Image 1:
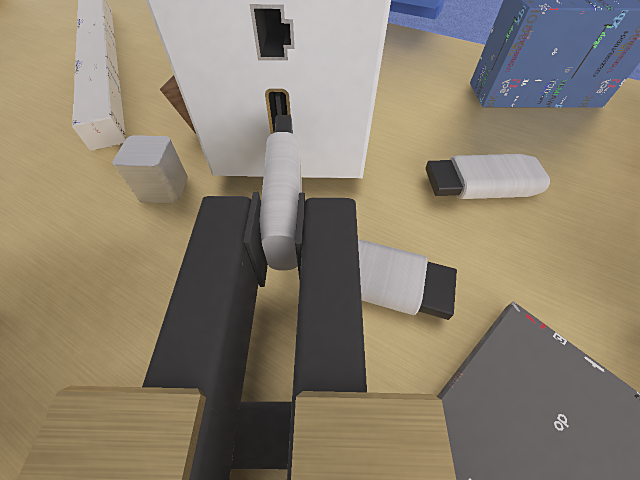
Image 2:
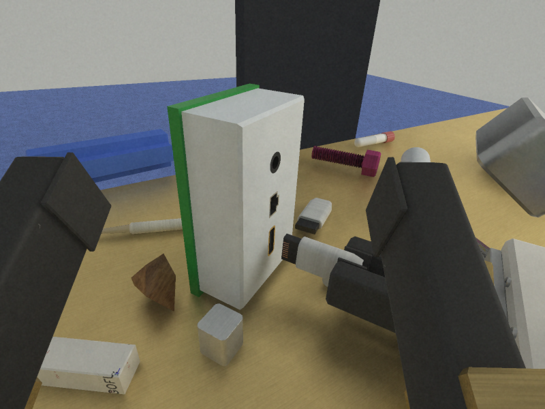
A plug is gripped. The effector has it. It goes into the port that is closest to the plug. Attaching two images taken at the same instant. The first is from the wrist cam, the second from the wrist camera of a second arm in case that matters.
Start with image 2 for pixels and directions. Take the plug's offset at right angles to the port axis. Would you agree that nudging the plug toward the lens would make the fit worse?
No

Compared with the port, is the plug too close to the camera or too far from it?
Too far

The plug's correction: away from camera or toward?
Toward the camera.

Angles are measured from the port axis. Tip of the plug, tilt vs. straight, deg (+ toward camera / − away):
4°

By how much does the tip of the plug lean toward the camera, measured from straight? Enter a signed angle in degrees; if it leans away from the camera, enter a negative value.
4°
